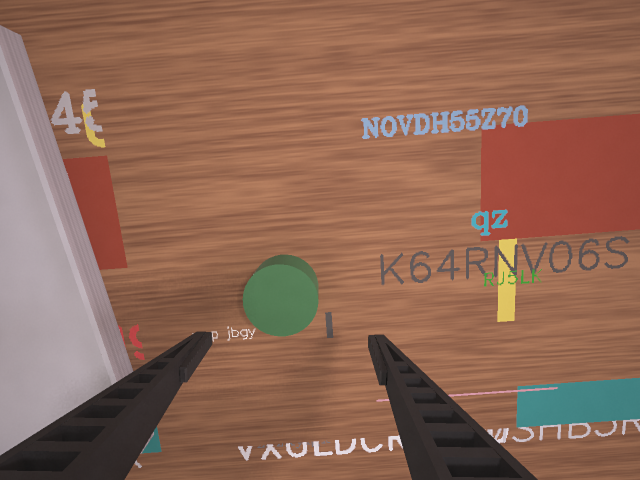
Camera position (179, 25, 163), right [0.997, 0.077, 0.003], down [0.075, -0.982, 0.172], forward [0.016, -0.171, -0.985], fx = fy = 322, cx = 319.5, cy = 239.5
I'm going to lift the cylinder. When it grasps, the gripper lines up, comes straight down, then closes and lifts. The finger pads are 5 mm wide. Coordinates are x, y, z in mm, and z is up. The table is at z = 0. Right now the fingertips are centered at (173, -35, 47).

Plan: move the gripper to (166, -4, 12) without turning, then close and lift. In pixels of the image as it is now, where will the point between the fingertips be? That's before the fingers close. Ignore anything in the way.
(286, 243)

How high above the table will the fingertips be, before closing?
12 mm

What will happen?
The fingers miss it, and close on air.

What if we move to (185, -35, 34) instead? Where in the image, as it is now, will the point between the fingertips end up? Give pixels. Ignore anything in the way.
(322, 326)

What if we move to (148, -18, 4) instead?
(251, 265)

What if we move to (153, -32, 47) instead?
(239, 329)
